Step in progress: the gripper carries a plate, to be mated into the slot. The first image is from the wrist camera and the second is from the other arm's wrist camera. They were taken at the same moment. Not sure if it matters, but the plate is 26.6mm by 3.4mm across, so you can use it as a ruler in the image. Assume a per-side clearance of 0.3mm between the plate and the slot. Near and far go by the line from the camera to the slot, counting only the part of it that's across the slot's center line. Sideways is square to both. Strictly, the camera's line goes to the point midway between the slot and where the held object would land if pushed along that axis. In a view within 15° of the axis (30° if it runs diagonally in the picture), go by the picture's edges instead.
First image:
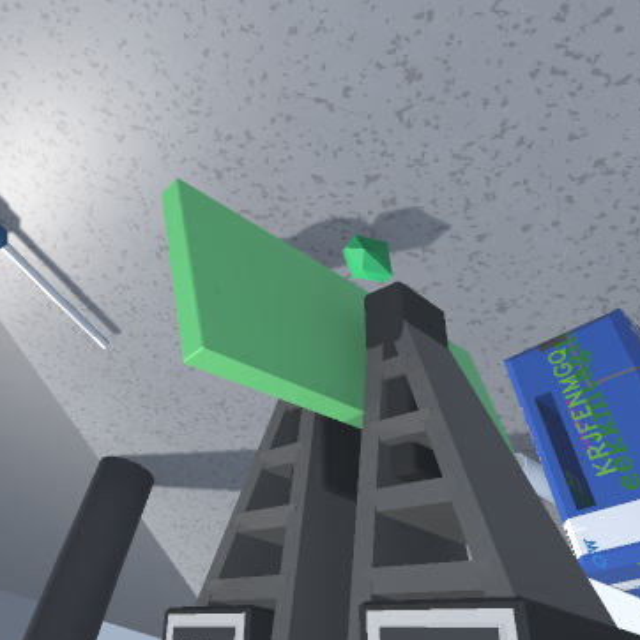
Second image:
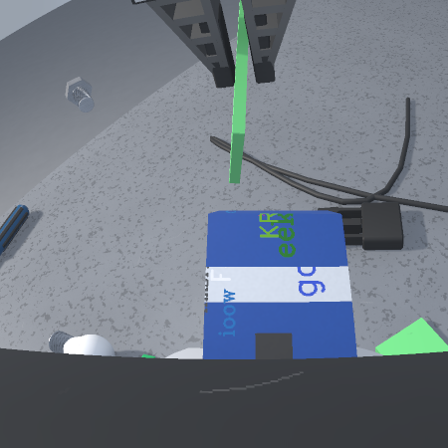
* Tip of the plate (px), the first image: (487, 414)
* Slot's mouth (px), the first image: (563, 447)
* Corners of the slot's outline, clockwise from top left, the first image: (533, 397), (550, 391), (596, 505), (577, 510)
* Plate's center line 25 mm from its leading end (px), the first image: (419, 380)
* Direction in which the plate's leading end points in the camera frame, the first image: [0.74, 0.32, 0.60]
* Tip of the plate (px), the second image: (236, 160)
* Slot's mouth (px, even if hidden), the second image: (239, 258)
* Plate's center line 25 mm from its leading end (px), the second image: (239, 97)
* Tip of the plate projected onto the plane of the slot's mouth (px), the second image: (235, 254)
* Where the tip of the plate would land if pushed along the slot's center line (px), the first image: (561, 457)
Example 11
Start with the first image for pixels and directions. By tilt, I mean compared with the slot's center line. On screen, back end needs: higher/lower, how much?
Higher, 2°
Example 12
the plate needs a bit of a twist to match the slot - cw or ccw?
cw
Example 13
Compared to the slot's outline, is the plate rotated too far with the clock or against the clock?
against
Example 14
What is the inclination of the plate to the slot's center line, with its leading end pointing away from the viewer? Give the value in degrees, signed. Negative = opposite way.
6
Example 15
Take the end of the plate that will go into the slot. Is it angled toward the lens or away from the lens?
Away from the lens
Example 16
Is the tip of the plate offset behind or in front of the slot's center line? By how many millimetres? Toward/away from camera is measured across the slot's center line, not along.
0.9 mm in front
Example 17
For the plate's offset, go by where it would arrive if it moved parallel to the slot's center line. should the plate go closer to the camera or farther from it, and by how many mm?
farther from the camera, 0.9 mm
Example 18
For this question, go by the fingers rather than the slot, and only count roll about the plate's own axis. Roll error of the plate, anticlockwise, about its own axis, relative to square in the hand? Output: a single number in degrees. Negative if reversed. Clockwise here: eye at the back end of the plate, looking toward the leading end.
12
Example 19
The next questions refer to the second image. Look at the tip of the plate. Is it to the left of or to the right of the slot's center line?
Left
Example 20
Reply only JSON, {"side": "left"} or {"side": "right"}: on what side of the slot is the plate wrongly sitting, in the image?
{"side": "left"}
